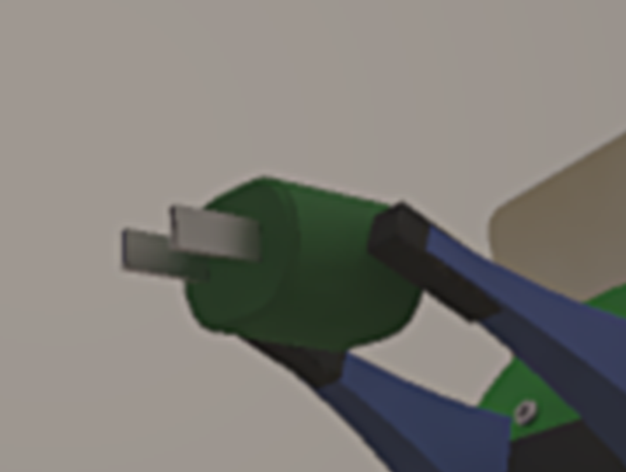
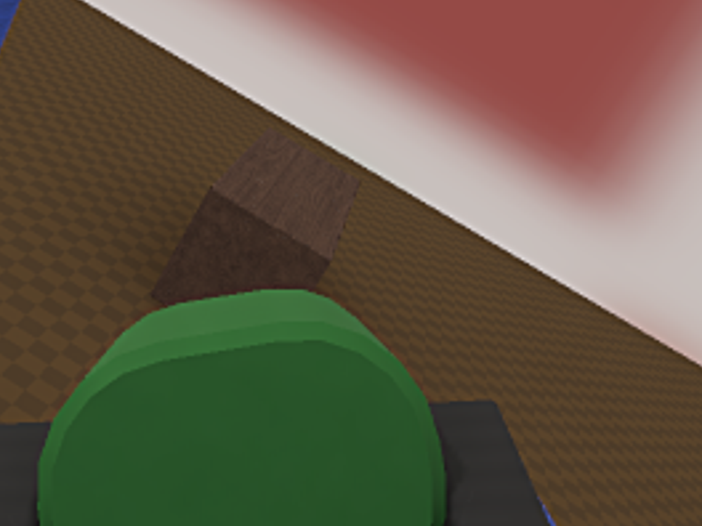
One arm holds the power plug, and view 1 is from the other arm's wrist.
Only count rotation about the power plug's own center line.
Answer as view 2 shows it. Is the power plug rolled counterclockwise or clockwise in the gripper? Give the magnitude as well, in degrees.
6.7° counterclockwise

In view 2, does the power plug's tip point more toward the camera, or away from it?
Away
